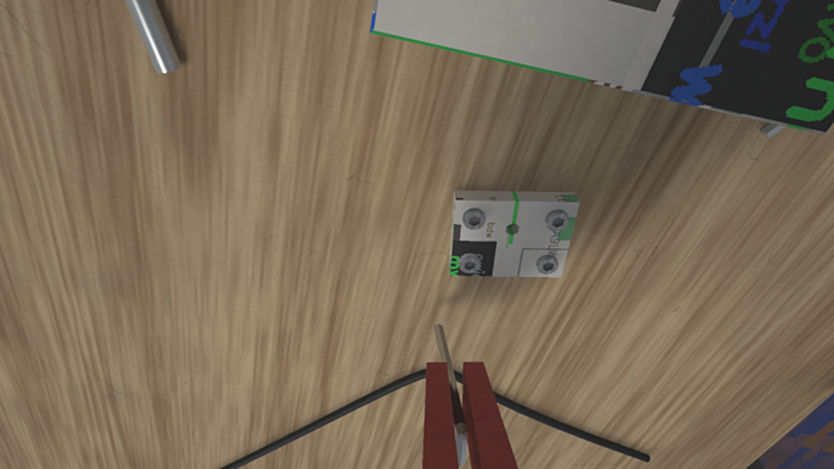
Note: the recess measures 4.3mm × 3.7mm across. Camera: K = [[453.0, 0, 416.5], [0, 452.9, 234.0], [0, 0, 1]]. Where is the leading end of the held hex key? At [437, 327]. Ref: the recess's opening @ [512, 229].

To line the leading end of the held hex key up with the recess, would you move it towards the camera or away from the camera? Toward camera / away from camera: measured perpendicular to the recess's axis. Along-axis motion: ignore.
Towards
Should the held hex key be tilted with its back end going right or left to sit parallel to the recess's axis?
Left
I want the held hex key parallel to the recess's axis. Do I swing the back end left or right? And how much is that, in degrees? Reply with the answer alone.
7° left
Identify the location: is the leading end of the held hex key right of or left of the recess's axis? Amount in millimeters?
27.1 mm left
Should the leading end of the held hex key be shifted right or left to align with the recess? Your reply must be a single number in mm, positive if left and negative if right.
-27.1
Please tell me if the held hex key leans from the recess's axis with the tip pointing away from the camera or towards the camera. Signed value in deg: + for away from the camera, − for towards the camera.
-2
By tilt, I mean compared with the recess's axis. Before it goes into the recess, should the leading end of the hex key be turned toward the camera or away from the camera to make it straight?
away
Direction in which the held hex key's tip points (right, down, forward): [-0.12, -0.55, 0.82]
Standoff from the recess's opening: 3.8 mm
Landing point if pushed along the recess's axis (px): [437, 318]
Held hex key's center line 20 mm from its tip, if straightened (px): [440, 377]
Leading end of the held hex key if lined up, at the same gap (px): [514, 236]
